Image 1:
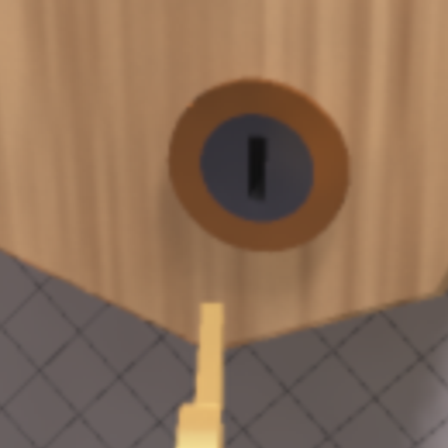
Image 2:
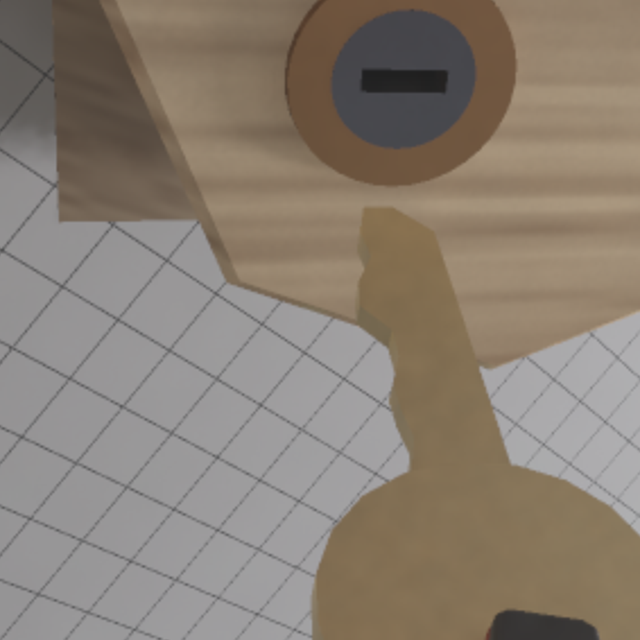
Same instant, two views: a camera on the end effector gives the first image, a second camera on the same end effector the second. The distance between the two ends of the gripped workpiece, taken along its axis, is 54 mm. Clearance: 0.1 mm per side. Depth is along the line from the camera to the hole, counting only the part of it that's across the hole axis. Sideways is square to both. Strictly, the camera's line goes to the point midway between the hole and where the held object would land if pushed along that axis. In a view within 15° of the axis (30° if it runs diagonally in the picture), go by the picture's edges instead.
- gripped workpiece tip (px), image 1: (213, 324)
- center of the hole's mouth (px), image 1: (256, 168)
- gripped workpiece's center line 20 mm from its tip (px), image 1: (208, 424)
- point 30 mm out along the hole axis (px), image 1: (190, 275)
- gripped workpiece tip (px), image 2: (376, 216)
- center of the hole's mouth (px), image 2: (404, 81)
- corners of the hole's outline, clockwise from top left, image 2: (362, 68), (448, 70), (445, 93), (359, 91)
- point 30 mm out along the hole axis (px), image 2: (495, 239)
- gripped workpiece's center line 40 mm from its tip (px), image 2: (495, 608)
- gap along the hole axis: 24.4 mm
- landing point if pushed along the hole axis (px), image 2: (314, 88)
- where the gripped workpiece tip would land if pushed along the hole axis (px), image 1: (263, 233)

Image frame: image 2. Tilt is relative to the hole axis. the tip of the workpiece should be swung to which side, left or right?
left

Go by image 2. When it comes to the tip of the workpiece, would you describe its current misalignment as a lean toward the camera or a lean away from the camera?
Toward

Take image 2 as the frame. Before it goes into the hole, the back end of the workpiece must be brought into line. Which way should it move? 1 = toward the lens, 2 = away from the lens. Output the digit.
1

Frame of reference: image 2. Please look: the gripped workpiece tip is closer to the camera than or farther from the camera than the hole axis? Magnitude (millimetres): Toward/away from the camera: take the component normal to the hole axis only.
closer, 3.7 mm

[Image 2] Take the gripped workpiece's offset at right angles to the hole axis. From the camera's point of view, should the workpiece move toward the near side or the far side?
Toward the far side.

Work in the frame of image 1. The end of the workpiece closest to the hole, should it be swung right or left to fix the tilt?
It should be swung right.

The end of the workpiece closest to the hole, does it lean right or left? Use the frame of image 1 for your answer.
It leans left.

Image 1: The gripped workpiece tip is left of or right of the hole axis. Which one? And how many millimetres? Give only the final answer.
right, 4.8 mm

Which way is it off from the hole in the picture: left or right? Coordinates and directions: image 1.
Right
